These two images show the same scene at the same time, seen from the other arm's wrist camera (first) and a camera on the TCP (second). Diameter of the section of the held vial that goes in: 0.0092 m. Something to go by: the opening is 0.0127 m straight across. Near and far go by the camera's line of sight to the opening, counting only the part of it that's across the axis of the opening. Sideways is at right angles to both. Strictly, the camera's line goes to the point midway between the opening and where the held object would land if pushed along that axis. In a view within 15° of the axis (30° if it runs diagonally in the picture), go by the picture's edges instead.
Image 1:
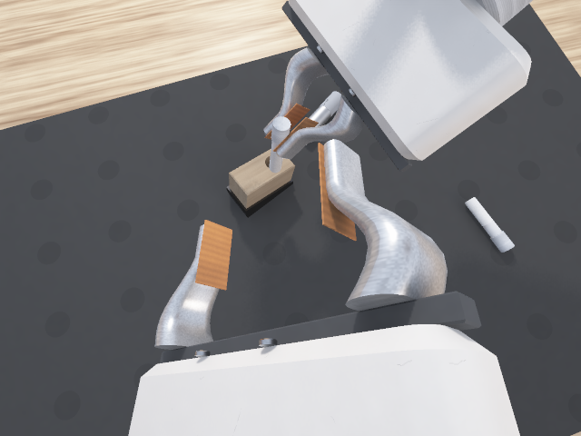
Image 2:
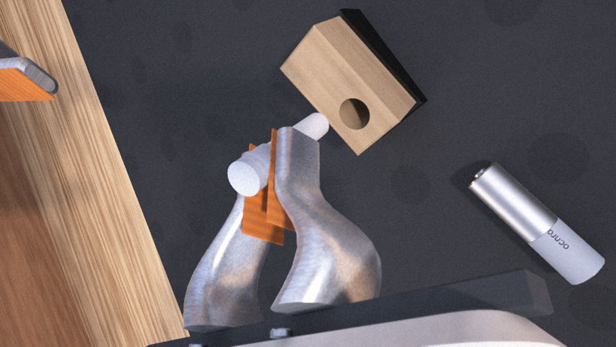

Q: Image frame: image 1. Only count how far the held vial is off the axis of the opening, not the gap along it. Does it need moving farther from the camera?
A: Yes.
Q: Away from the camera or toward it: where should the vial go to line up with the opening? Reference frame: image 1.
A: Away from it
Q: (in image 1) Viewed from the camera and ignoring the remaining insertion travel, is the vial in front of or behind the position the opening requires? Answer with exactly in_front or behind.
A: in_front
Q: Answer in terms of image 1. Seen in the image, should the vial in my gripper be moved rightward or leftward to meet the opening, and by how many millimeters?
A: Leftward, 2.4 mm
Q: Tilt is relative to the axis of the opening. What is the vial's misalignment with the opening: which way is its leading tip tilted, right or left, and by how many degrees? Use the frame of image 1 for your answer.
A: Right, 2 degrees
